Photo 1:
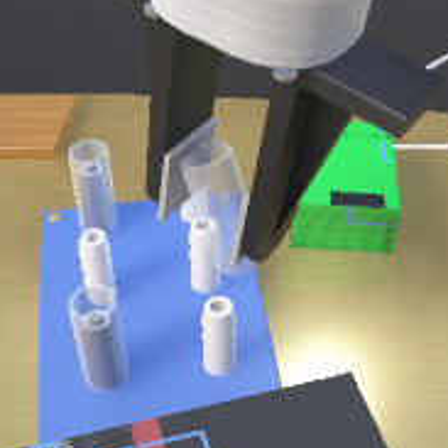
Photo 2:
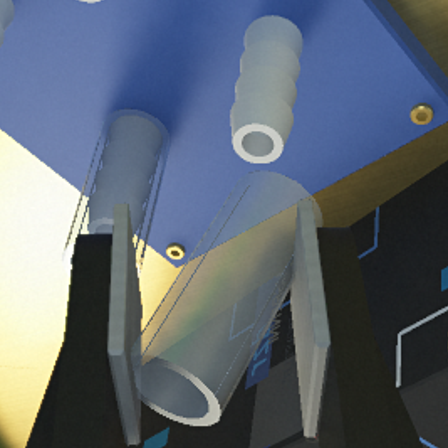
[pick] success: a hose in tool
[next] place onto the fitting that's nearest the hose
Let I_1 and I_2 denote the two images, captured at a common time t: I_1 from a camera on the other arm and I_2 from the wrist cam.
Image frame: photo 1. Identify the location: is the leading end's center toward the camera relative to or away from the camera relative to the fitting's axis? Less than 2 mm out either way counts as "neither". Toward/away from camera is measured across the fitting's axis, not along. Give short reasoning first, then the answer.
Photo 1: leading end at (240, 260), fitting at (218, 306)
Photo 2: leading end at (278, 208), fitting at (257, 144)
Let g be the gap along the axis, d the offset away from photo 1's camera, and s the offset to the right in photo 1
s ≈ 6.7 mm
In photo 1 it looks 13.1 mm out along the axis: 0.68 g + 0.74 d - 0.01 s = 13.1
In photo 2 it looks 8.6 mm out along the axis: 0.66 g - 0.57 d - 0.48 s = 8.6
Solving: g = 18.5 mm, d = 0.7 mm
Final answer: neither
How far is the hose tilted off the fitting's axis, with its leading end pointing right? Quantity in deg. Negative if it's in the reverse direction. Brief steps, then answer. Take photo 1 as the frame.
Leading end at (240, 260)
30 mm back along its center line: (211, 173)
If it were straight, that would be at (241, 179)
The difference has a component of 29.7 px left
At about 3.76 px/mm, that's 29.7 / 3.76 = 7.9 mm
Its rear end leans asin(7.9 / 30) = 15° that way, so its leading end points right
Final answer: 15
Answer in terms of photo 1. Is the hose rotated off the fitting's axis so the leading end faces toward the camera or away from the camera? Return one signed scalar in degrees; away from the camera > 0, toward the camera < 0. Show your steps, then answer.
If it were straight, the hose would be seen about 46° from end-on
It's seen about 56° from end-on
Its rear end leans 56 - 46 = 10° away from the camera, so its leading end points toward the camera
Final answer: -10
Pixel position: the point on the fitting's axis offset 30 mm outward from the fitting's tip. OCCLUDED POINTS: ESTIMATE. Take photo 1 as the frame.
(216, 233)
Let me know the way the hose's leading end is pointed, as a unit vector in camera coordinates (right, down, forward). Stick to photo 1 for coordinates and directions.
[0.27, 0.73, 0.62]
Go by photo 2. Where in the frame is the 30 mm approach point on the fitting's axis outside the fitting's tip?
(236, 282)
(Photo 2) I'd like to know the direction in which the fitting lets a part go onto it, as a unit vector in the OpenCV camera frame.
[0.09, -0.82, 0.56]
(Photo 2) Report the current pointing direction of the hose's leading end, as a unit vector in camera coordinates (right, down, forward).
[0.39, -0.76, 0.51]
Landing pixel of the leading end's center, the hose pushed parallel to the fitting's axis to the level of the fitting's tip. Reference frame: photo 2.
(289, 125)
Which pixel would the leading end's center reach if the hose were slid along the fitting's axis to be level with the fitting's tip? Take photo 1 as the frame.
(240, 304)
